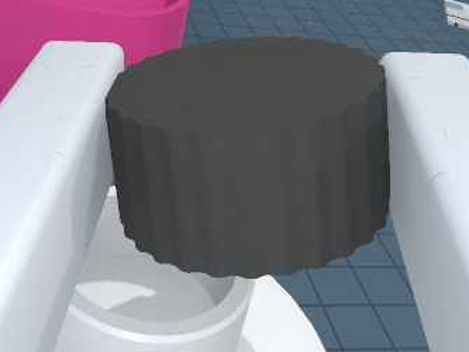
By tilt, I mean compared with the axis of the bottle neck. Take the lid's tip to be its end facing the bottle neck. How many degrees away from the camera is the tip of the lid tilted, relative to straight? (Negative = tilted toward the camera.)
-7°

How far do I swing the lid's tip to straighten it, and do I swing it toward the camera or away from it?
7°, away from the camera

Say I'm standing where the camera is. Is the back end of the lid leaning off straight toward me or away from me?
Away

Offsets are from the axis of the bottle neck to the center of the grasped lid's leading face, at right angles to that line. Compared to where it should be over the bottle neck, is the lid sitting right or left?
right

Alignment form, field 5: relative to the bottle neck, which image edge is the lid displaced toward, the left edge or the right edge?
Right edge

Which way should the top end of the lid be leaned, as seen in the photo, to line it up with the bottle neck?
Right
